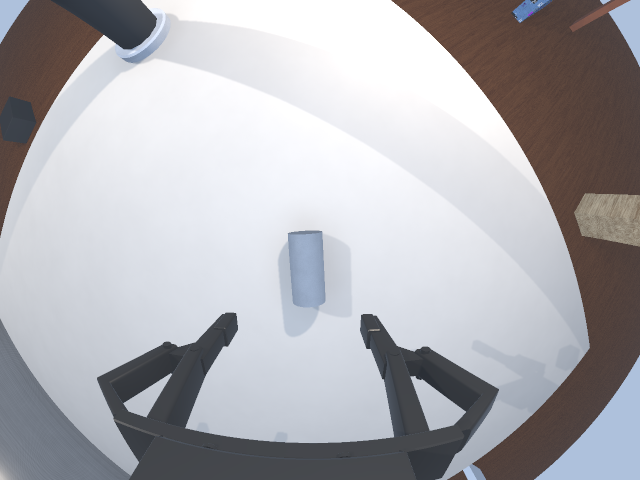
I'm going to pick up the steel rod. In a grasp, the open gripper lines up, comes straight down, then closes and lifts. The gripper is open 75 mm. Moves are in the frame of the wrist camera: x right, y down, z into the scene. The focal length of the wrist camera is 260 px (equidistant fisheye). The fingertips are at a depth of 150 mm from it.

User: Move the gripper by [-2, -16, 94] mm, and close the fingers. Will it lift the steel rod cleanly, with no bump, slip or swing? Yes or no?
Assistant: No

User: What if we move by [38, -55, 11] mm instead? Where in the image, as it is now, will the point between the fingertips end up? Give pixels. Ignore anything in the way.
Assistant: [359, 232]

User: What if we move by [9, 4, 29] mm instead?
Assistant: [314, 315]

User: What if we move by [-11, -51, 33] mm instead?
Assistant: [285, 238]

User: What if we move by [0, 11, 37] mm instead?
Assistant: [302, 322]
